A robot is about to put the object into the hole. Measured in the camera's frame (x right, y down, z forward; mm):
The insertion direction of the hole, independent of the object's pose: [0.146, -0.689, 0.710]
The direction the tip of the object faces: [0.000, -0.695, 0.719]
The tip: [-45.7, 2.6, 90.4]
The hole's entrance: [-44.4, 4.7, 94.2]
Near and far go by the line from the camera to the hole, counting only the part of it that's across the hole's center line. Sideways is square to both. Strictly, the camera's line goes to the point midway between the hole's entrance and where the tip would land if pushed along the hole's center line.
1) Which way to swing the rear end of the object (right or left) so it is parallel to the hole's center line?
Left
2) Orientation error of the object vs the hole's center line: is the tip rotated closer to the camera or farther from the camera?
Farther
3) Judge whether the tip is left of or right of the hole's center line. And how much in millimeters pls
3 mm left
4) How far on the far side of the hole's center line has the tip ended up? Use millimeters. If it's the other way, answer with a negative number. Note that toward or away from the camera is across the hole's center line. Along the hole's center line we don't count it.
-3
